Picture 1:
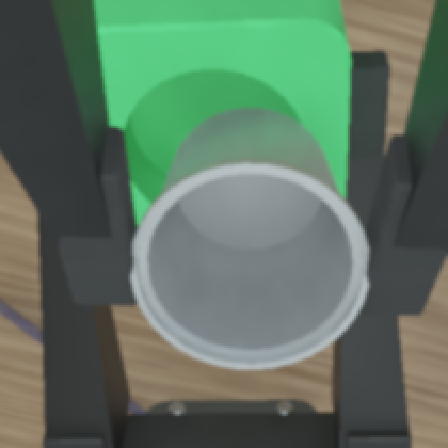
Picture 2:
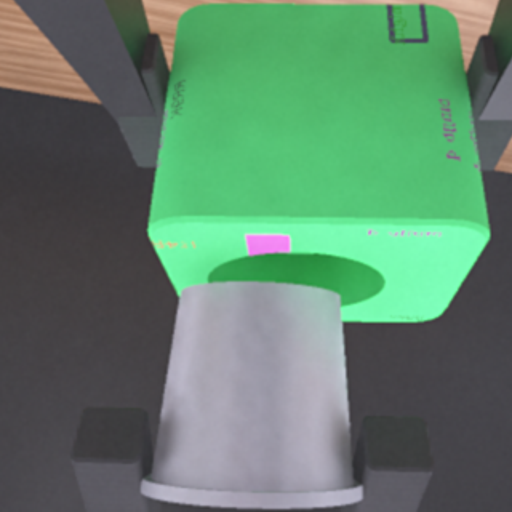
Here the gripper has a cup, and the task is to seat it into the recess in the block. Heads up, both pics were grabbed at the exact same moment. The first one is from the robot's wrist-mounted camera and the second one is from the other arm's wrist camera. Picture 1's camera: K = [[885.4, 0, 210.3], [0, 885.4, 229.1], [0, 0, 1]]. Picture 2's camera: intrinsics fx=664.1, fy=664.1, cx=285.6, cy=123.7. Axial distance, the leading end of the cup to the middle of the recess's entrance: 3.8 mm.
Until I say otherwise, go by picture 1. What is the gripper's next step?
Tilt the cup's back end 9.1° to the far side, pivoting on its leading end. Move the cup 7.0 mm left and 3.9 mm to the near side. Then push it straight in.
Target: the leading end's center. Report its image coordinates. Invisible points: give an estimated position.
(249, 182)
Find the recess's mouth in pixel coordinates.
(214, 152)
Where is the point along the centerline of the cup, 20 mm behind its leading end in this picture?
(249, 233)
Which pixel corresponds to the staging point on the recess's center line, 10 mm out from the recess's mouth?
(212, 182)
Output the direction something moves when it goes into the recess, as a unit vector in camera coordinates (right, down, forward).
[0.04, -0.61, 0.79]
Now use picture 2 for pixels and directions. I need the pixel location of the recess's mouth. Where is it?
(296, 284)
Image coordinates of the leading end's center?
(260, 295)
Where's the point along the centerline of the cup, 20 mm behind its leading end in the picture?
(255, 410)
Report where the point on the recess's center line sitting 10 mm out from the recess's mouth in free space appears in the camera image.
(295, 335)
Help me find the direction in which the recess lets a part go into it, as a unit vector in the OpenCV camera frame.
[0.02, -0.85, 0.53]
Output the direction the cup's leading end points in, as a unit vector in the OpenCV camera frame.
[0.03, -0.92, 0.39]
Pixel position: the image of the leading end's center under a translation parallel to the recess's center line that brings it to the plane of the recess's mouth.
(261, 276)
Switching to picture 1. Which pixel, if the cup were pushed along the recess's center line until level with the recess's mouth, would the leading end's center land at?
(249, 171)
